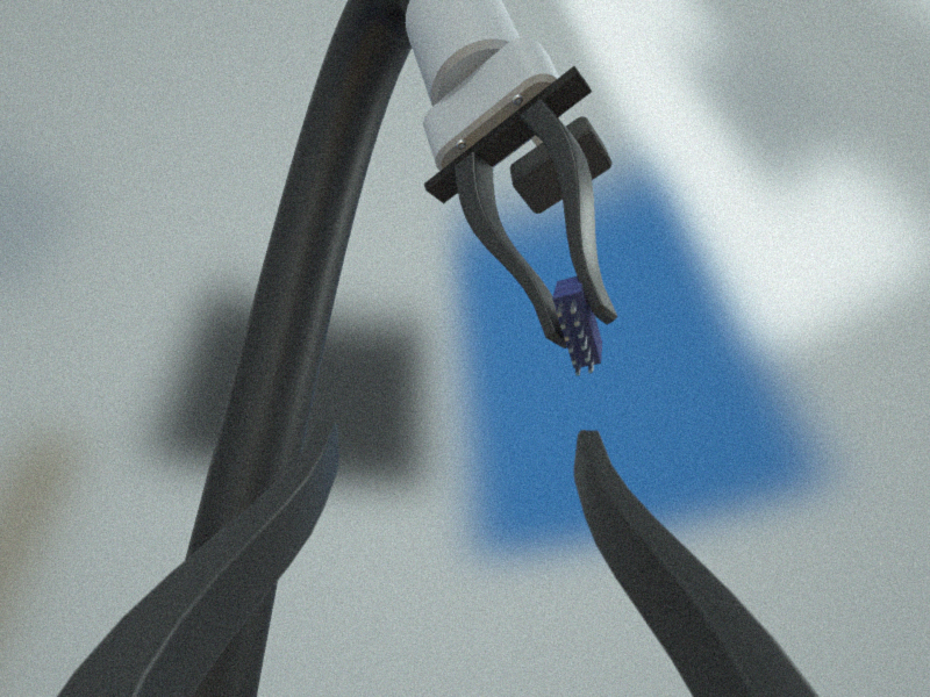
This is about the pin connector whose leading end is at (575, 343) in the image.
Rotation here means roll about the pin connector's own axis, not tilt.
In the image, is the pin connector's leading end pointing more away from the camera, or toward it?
toward

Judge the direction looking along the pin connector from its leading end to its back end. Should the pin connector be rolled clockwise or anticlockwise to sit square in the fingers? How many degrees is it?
anticlockwise, 18°

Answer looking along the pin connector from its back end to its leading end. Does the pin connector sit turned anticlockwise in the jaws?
yes

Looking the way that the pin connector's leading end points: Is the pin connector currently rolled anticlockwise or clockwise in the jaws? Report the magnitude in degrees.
anticlockwise, 18°

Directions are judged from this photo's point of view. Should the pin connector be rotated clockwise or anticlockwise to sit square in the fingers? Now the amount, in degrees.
anticlockwise, 18°
